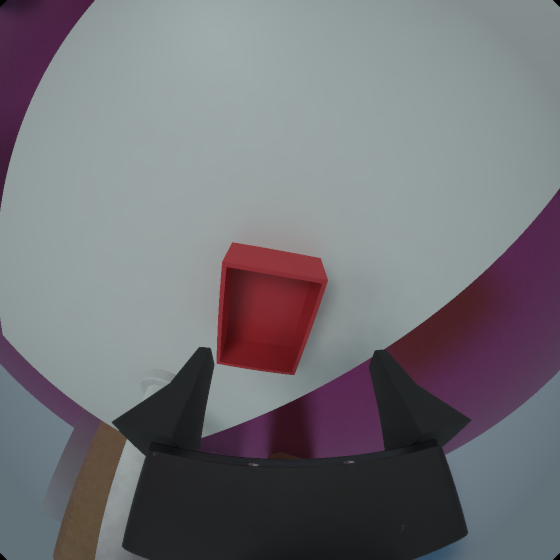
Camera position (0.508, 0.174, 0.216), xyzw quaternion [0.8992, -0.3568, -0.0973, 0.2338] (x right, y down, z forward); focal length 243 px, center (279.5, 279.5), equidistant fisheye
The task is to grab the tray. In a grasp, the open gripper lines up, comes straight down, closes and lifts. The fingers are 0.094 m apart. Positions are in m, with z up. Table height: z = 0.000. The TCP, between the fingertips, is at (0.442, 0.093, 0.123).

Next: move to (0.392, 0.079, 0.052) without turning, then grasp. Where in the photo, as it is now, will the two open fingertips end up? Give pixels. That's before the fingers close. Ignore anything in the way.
(209, 331) and (311, 334)

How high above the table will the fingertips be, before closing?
0.052 m

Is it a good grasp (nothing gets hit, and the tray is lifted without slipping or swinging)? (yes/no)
no
